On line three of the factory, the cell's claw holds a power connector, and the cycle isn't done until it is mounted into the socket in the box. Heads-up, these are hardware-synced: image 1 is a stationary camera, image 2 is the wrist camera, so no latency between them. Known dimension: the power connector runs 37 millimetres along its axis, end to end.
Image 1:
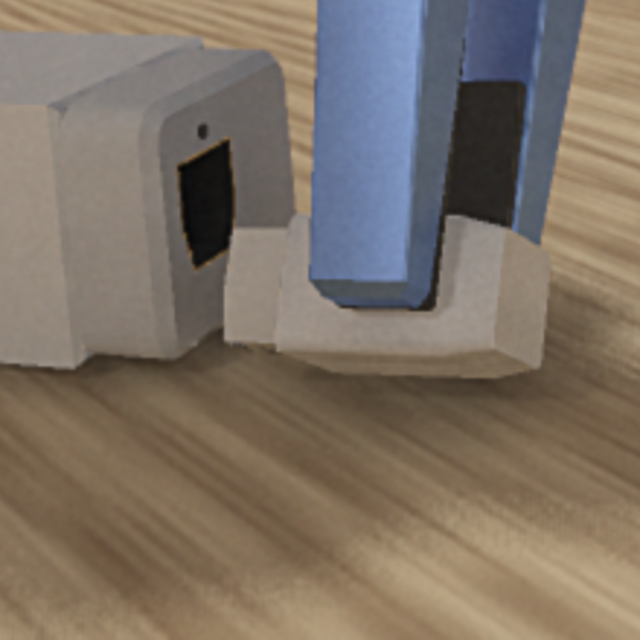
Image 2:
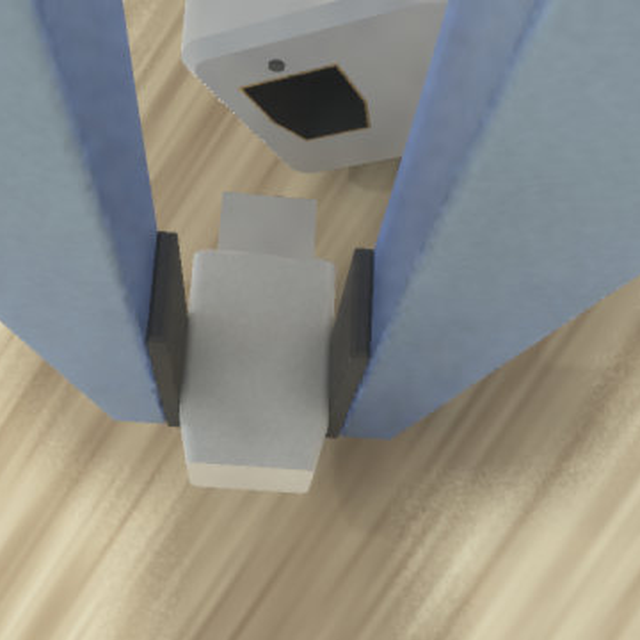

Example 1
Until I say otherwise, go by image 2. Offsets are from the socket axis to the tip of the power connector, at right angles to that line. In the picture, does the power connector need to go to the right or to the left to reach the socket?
It needs to go to the right.
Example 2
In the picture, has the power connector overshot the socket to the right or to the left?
It has overshot to the left.
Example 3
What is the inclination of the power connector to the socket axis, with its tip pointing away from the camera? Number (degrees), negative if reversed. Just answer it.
2.3
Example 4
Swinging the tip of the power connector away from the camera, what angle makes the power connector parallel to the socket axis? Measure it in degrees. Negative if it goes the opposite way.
-2.3
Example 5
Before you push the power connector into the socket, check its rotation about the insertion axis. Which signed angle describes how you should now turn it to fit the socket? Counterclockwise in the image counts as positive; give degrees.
+30.8°
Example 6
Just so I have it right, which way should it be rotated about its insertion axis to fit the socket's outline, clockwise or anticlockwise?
Anticlockwise
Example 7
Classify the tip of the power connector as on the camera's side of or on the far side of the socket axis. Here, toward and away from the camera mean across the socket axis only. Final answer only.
far side
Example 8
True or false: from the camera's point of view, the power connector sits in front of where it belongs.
False
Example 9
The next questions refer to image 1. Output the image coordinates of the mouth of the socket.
(208, 205)
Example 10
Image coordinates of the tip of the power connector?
(247, 293)
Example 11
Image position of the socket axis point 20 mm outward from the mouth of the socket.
(348, 213)
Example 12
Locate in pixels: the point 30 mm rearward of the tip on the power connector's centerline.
(472, 298)
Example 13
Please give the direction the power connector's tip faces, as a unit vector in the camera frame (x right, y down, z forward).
[-0.95, 0.03, 0.32]
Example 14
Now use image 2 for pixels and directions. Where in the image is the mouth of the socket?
(313, 106)
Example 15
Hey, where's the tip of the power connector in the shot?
(268, 218)
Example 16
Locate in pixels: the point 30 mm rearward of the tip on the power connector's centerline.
(253, 429)
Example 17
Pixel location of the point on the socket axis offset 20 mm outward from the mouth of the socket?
(305, 251)
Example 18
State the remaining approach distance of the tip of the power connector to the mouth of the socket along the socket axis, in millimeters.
11 mm
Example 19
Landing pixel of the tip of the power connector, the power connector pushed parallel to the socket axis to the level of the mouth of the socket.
(272, 148)
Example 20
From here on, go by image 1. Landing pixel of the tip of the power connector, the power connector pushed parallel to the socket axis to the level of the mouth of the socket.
(173, 287)
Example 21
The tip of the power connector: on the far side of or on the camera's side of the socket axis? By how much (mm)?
camera's side, 7 mm
